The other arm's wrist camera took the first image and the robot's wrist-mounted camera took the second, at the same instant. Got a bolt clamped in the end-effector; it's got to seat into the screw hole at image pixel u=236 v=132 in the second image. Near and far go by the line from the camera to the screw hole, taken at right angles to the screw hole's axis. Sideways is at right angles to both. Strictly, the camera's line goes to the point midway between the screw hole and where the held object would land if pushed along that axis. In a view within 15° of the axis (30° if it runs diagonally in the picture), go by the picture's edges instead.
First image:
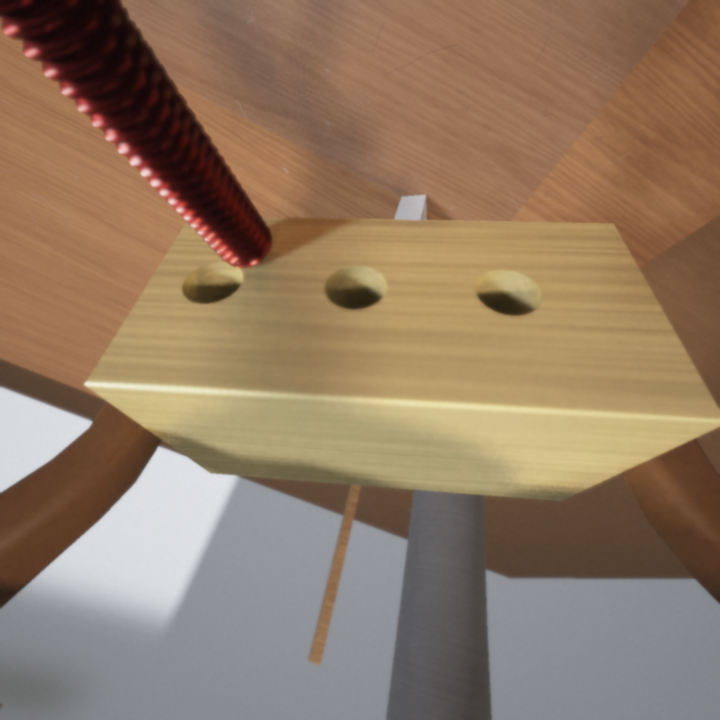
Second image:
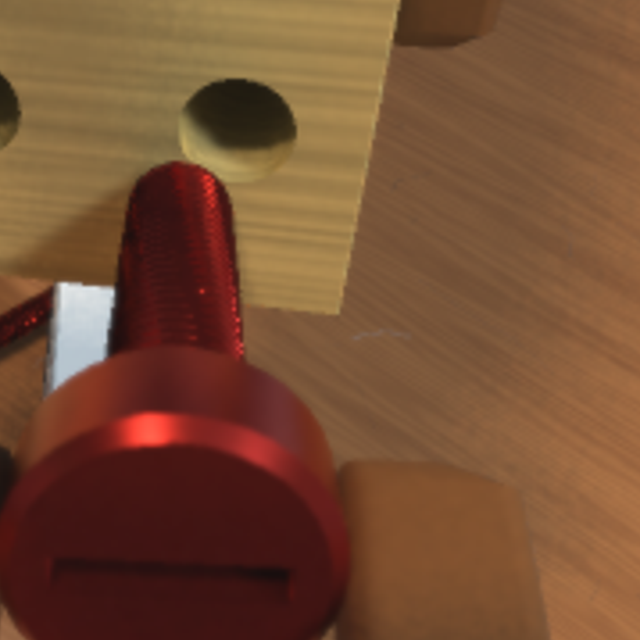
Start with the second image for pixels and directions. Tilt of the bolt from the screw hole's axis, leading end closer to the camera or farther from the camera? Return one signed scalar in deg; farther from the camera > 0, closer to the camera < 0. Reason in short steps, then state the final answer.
If it were straight, the bolt would be seen about 37° from end-on
It's seen about 20° from end-on
Its back end leans 37 - 20 = 17° closer to the camera, so its leading end points farther from the camera
Final answer: 17
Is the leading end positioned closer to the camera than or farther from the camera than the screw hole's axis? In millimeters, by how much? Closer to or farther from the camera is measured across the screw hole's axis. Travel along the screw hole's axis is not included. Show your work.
The second image: leading end at (178, 212), screw hole at (236, 132)
The first image: leading end at (247, 245), screw hole at (212, 281)
Let g be the gap along the axis, d the offset away from the second image's camera, and s the offset to the right in the second image
s ≈ -2.7 mm
In the second image it looks 6.2 mm out along the axis: 0.54 g + 0.84 d + 0.02 s = 6.2
In the first image it looks 2.8 mm out along the axis: 0.79 g + 0.44 d + 0.42 s = 2.8
Solving: g = 1.3 mm, d = 6.6 mm
Final answer: 6.6 mm farther
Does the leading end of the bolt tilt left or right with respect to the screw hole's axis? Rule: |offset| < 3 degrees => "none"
left
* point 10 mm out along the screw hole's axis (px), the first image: (177, 214)
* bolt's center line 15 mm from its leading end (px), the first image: (175, 154)
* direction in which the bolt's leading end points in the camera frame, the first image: [0.18, 0.30, 0.94]
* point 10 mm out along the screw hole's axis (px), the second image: (217, 219)
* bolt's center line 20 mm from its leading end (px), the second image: (175, 327)
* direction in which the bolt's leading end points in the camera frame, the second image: [0.10, -0.54, 0.84]
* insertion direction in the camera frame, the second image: [0.22, -0.75, 0.63]
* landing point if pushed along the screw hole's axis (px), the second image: (181, 202)
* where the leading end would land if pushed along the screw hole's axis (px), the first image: (250, 253)
